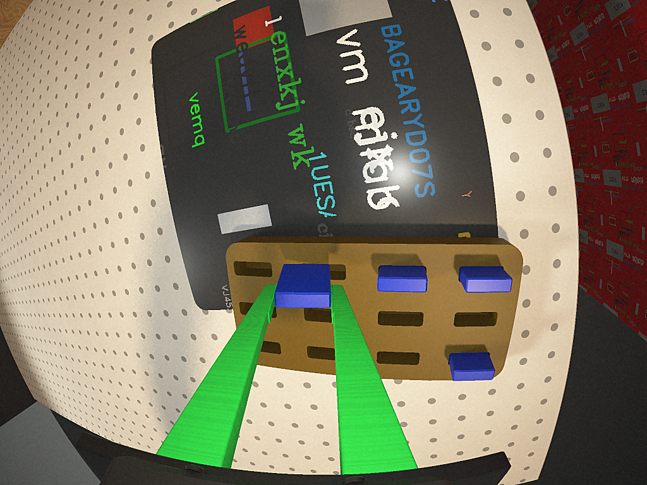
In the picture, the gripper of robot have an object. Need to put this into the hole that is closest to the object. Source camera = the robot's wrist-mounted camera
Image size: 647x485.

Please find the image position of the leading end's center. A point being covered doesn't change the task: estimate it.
(306, 270)

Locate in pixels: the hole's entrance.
(322, 271)

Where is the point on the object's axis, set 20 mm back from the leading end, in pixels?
(304, 284)

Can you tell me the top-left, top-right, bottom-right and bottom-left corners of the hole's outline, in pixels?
(300, 263), (345, 264), (346, 280), (301, 278)

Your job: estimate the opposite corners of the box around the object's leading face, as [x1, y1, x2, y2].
[284, 264, 328, 275]

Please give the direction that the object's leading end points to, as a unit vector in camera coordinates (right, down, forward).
[0.00, -0.32, 0.95]

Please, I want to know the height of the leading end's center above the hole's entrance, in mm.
13

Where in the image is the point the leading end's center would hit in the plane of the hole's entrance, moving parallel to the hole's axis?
(312, 264)

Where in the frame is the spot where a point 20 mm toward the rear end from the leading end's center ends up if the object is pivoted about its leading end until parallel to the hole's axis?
(296, 281)

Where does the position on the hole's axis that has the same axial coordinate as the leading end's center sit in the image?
(318, 278)

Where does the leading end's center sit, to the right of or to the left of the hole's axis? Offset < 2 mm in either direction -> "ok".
left

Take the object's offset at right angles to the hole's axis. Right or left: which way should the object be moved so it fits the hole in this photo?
right

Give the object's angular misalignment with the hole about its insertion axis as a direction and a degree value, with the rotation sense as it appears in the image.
clockwise 3 deg

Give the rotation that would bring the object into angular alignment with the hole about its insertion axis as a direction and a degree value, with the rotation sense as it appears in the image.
anticlockwise 3 deg

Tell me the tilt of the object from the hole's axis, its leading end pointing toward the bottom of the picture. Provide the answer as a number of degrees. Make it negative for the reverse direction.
-5

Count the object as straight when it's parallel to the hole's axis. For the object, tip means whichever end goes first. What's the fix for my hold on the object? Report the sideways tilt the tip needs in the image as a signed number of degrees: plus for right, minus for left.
14°

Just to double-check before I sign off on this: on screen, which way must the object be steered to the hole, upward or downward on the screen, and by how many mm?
Downward, 5 mm

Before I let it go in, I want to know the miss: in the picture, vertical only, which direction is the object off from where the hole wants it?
Up

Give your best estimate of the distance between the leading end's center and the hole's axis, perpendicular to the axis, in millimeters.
9
